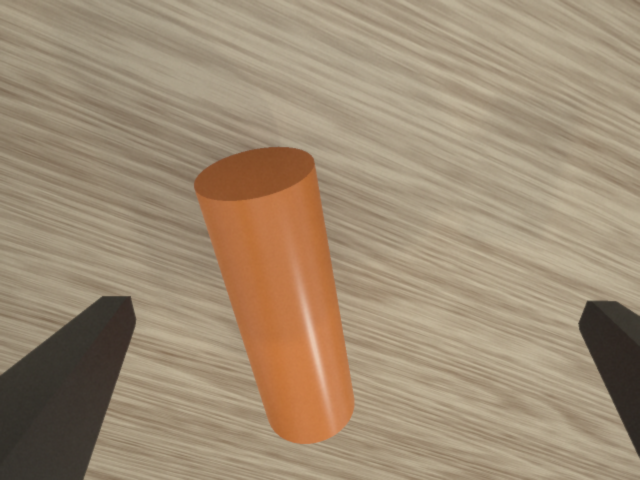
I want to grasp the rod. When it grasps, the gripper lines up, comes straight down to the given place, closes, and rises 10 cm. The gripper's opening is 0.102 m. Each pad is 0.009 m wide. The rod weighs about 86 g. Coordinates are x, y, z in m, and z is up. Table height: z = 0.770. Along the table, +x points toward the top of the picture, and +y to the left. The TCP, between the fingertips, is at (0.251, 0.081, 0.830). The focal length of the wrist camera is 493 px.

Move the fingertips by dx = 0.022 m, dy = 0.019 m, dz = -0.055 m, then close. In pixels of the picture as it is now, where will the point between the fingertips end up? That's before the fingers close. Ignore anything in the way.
(286, 131)

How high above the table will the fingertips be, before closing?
0.005 m

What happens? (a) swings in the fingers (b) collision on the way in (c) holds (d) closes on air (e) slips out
e

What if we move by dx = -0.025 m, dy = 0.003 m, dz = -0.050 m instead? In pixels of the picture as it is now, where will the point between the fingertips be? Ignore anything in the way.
(337, 270)
